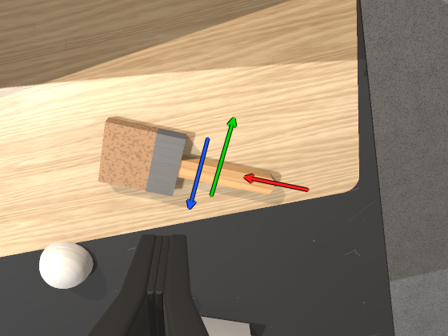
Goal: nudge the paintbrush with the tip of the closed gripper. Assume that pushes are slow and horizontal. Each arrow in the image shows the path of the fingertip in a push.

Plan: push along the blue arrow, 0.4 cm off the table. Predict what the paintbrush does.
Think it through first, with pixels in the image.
The push goes from [207, 138] to [189, 207].
In the image, it goes mostly down.
The center of mass is at [170, 163].
The push's line passes right of the center of mass.
Pushing down, right of the center of mass, turns it clockwise.
Answer: It slides, and turns clockwise by about 45° (seen from above).
